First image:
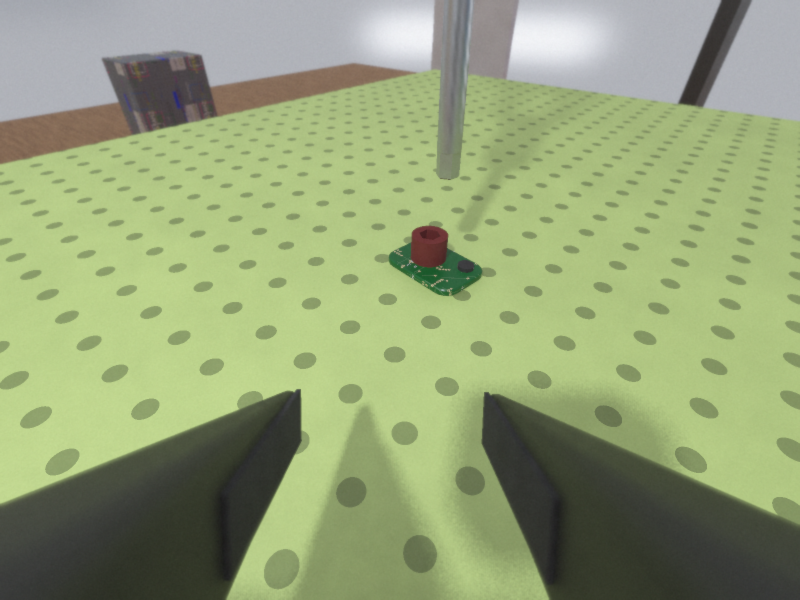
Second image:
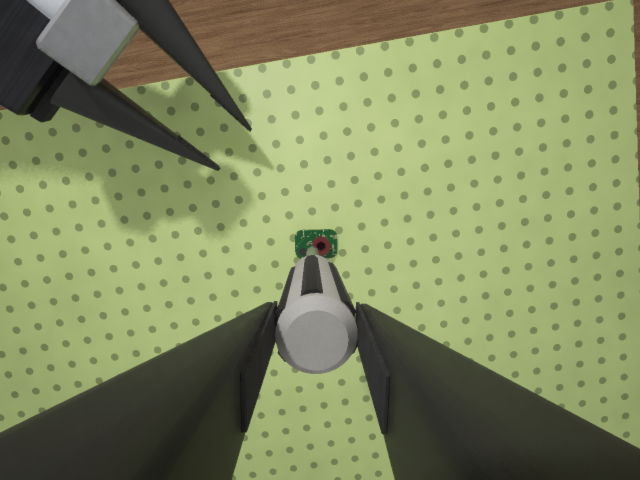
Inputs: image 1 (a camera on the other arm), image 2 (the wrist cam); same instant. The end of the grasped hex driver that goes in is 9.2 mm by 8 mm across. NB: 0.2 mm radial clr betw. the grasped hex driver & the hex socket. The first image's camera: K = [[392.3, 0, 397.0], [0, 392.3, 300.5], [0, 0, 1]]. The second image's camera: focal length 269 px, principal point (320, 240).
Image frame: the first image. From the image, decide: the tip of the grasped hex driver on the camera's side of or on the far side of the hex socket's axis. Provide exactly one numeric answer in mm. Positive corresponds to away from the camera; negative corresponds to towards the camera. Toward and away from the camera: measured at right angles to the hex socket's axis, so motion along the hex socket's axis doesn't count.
-5.0
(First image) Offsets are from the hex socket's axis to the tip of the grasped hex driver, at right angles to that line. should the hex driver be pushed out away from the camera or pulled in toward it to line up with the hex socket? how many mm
pushed out away from the camera, 5.0 mm
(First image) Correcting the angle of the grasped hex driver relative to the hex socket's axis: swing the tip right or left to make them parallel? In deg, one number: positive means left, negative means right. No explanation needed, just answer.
1
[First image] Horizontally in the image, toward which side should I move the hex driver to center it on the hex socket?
The left.
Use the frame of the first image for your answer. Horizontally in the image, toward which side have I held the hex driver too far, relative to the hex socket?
The right.
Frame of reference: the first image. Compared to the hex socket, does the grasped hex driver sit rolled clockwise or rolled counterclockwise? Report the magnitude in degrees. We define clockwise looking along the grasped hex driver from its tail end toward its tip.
2° clockwise
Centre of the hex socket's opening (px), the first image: (429, 234)
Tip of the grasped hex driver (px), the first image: (447, 176)
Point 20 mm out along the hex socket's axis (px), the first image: (432, 191)
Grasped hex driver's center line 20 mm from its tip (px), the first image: (451, 121)
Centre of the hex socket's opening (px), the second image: (321, 246)
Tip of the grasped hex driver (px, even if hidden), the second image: (312, 251)
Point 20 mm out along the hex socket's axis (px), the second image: (321, 249)
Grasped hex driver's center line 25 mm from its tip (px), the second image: (312, 257)
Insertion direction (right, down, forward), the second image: [-0.01, -0.12, 0.99]
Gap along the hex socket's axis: 28.8 mm
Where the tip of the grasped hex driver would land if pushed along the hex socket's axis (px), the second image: (313, 246)
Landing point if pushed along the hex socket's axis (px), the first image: (441, 240)
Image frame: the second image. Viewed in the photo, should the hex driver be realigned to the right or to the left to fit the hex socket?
Right
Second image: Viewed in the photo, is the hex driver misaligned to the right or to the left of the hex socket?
Left
